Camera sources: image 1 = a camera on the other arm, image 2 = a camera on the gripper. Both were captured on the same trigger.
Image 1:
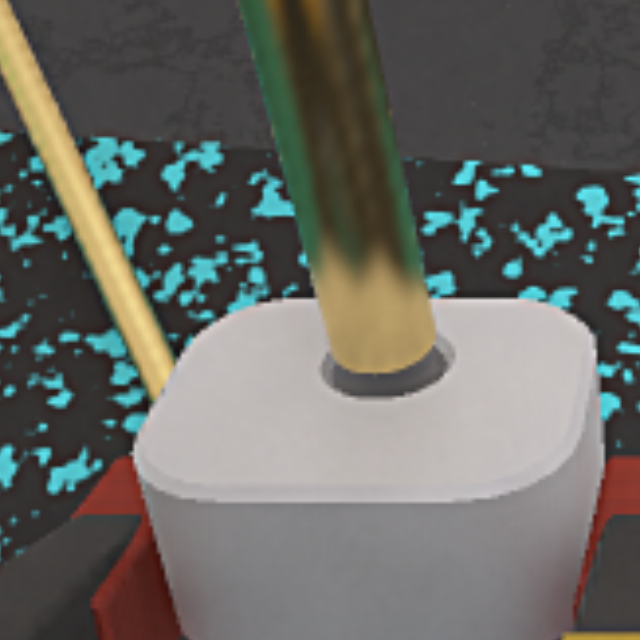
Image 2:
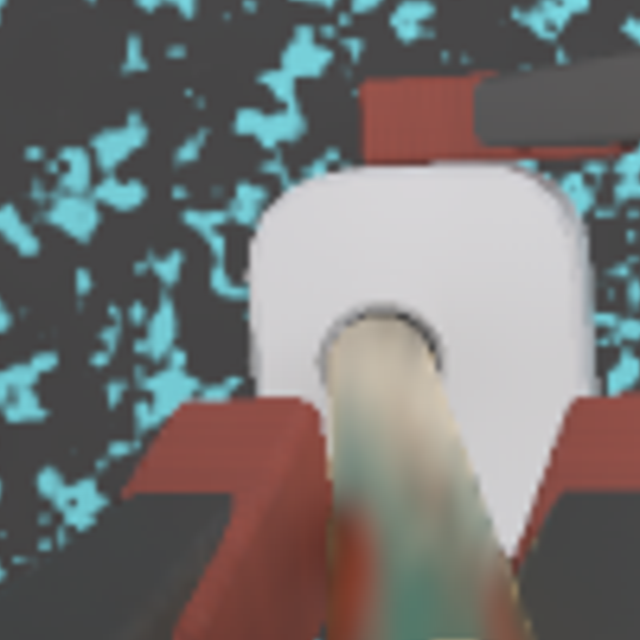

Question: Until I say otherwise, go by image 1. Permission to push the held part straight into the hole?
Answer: No. Swing the held part's tail end 3° right and 7° away from the camera, pivoting on its tip. Then push it straight in.
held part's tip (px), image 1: [383, 338]
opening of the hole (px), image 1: [388, 361]
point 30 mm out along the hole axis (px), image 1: [328, 2]
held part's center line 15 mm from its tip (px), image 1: [346, 182]
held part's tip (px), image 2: [380, 365]
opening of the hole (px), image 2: [381, 362]
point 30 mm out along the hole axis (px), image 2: [330, 400]
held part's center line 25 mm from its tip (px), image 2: [386, 397]
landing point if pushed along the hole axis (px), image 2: [383, 362]
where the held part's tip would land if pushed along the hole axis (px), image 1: [387, 362]
